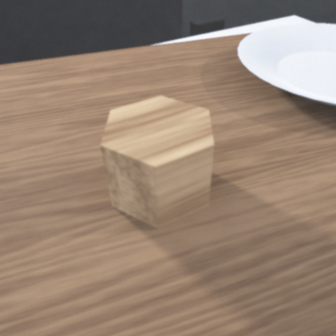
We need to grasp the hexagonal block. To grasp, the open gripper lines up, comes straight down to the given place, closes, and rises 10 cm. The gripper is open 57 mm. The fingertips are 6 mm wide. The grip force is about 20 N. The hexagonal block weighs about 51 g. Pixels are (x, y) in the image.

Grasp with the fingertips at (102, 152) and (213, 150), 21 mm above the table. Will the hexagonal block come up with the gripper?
Yes.
